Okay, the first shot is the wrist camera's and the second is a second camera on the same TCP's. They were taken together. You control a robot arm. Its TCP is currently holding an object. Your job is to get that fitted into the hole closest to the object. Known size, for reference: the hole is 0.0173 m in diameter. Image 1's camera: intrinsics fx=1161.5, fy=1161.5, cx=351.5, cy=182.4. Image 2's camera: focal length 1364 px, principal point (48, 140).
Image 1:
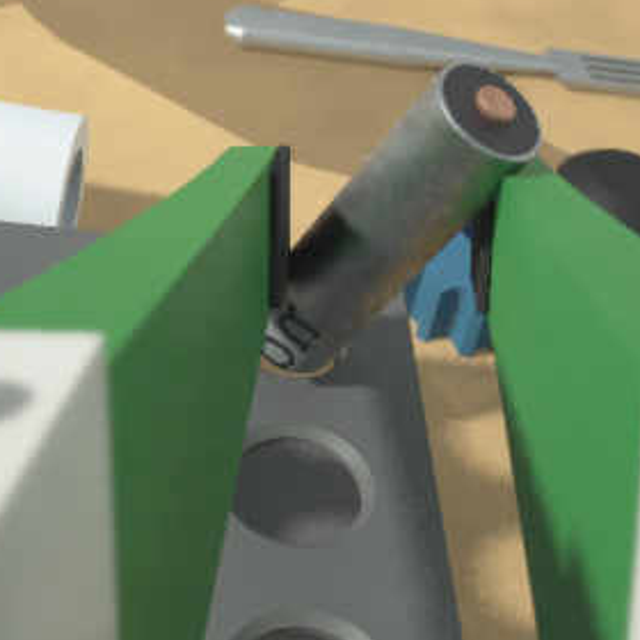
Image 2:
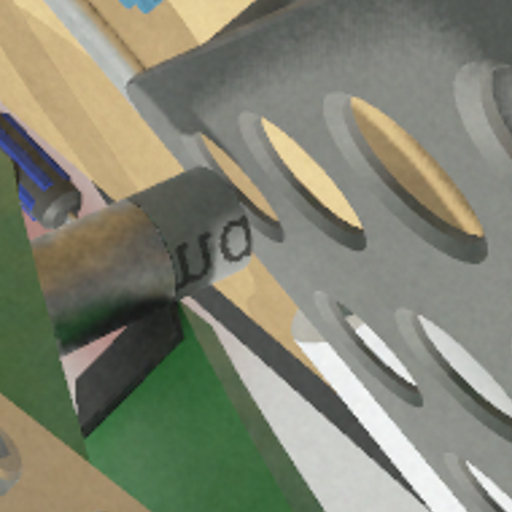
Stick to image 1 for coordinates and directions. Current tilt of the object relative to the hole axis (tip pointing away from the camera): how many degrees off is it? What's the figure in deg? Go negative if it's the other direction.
11
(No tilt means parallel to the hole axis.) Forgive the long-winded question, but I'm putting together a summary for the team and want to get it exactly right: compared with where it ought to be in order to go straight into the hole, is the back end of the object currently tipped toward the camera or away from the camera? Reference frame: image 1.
Toward
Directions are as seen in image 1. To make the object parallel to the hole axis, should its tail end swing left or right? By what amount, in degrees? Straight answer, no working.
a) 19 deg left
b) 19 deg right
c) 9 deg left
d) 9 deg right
a
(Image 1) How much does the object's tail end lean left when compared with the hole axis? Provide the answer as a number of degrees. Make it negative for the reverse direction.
-19
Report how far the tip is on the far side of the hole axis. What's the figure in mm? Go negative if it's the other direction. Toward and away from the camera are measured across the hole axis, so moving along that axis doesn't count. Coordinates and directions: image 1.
-6
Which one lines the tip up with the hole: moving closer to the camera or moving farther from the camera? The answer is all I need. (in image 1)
Farther
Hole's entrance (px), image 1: (291, 329)
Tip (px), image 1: (289, 329)
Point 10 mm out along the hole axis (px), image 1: (302, 277)
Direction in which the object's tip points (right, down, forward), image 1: [-0.49, 0.58, 0.66]
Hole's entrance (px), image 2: (231, 184)
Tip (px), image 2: (220, 217)
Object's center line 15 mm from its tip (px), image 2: (121, 263)
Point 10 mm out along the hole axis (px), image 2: (174, 233)
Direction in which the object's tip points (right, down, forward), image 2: [0.86, -0.35, 0.38]
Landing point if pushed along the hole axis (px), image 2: (249, 191)
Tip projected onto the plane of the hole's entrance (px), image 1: (283, 356)
